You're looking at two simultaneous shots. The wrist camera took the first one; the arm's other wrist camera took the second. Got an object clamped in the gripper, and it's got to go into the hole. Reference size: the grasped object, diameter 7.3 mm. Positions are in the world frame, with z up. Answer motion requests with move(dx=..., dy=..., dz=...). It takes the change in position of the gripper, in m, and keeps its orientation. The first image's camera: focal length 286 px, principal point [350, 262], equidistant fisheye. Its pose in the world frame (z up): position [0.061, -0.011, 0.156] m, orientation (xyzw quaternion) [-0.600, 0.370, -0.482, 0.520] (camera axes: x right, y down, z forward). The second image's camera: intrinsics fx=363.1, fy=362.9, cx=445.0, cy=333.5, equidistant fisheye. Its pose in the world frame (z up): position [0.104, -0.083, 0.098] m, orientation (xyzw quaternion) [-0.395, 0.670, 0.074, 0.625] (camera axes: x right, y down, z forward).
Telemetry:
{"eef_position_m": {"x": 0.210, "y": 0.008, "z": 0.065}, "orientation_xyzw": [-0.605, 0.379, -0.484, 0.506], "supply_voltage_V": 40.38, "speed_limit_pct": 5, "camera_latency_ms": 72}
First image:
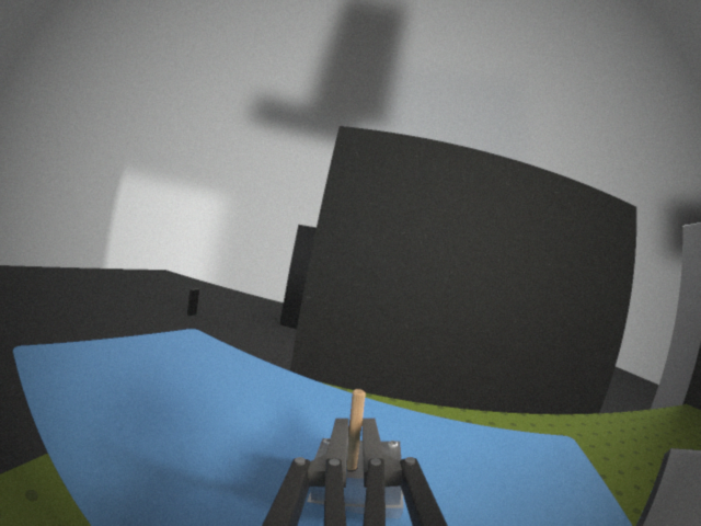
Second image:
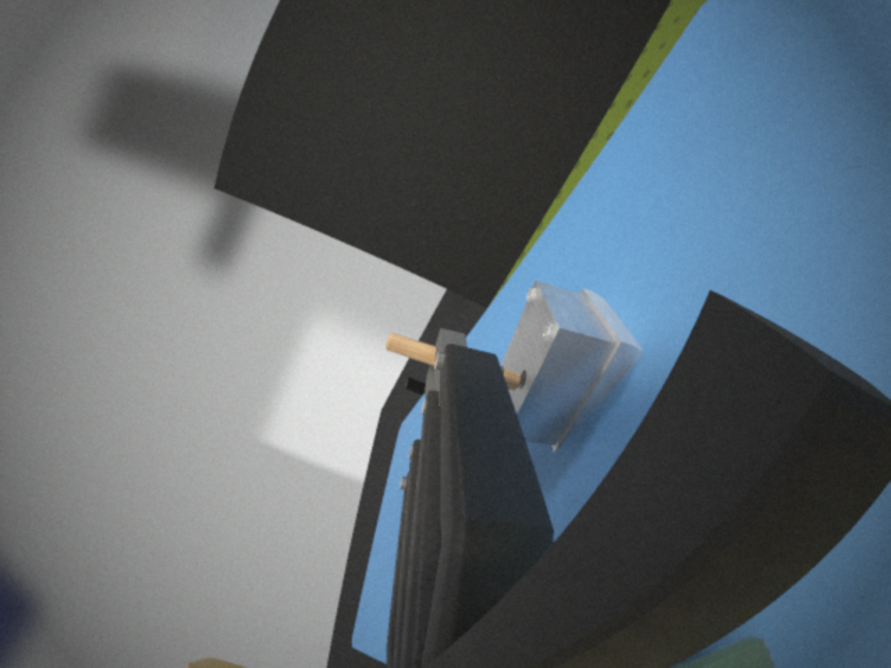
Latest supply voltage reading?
40.38 V
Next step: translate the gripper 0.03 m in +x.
move(dx=0.030, dy=0.000, dz=0.000)
